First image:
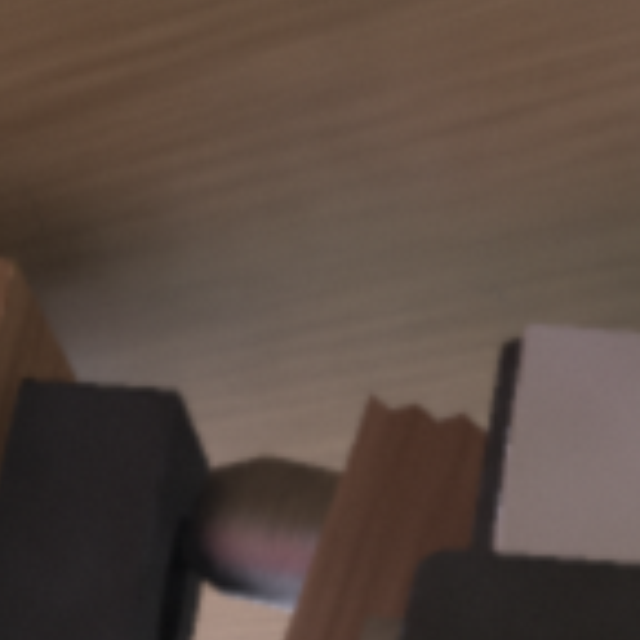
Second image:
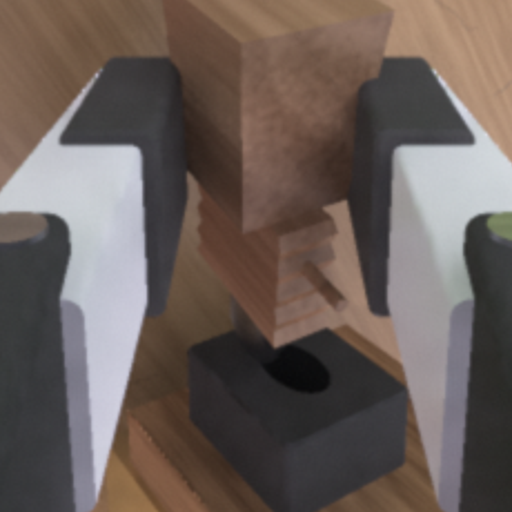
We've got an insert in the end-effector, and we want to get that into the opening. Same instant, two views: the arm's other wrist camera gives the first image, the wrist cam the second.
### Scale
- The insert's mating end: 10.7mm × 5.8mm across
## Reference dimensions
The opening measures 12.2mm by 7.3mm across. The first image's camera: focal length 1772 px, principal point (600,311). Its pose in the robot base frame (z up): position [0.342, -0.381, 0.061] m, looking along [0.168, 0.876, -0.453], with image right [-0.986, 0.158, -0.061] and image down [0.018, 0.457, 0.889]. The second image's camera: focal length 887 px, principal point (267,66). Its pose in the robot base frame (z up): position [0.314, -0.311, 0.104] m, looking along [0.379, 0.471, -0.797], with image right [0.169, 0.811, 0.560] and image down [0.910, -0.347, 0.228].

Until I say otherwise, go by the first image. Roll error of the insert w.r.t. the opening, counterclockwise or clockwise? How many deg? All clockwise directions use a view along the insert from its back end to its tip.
3 deg clockwise
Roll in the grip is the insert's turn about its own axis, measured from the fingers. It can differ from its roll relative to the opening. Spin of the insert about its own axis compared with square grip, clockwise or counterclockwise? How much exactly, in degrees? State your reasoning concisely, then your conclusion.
Across its tip, its midline runs from (182,560) to (218,468)
Square in the fingers, that would run from (179,543) to (221,485)
So it's rolled about 30° counterclockwise
So: 30 deg counterclockwise
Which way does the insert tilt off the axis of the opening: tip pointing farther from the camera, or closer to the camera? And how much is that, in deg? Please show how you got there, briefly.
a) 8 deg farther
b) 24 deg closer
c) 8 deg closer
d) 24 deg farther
If it were straight, the insert would be seen about 79° from end-on
It's seen about 71° from end-on
Its back end leans 79 - 71 = 8° closer to the camera, so its tip points farther from the camera
So: a
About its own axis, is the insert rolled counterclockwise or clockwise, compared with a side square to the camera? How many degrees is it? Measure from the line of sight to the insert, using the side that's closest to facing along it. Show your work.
Across its tip, its midline runs from (182,560) to (218,468)
Square to the camera, that would run from (187,564) to (214,463)
So it's rolled about 21° clockwise
So: 21 deg clockwise
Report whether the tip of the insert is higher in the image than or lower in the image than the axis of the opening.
higher
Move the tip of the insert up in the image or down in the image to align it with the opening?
down
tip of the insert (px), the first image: (201,513)
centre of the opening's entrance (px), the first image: (174,594)
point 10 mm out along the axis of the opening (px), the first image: (316,605)
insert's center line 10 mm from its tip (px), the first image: (336,544)
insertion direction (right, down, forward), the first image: [-1.00, -0.07, -0.01]
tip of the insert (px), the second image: (256,343)
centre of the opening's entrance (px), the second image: (294,366)
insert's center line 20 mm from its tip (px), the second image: (262,219)
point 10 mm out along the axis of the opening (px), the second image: (294,297)
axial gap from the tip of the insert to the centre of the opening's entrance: 1.4 mm
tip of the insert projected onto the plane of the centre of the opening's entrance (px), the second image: (256,352)
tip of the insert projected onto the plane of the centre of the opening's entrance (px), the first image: (181,512)
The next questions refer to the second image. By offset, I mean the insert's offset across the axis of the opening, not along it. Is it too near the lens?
No
